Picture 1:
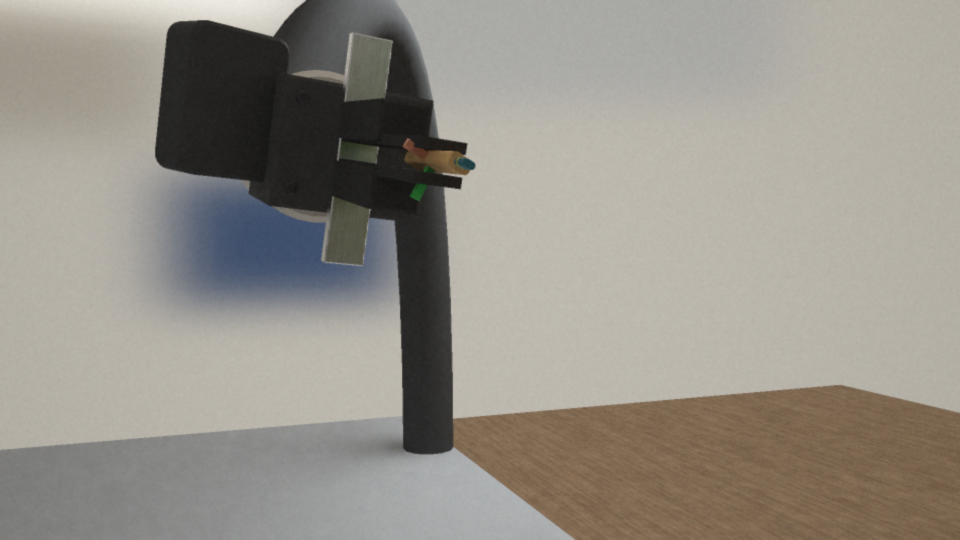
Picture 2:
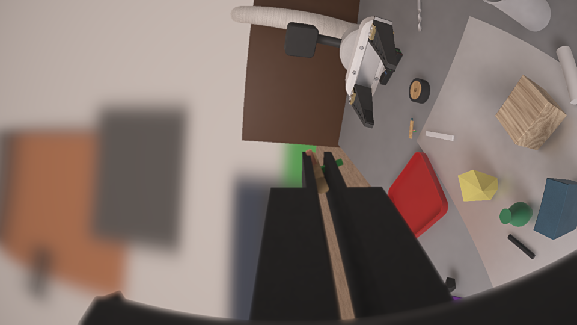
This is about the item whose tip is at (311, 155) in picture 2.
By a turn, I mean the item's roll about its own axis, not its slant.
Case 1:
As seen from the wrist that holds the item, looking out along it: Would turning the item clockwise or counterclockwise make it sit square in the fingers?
clockwise
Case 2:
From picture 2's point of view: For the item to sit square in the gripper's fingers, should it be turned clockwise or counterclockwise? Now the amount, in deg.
clockwise, 23°
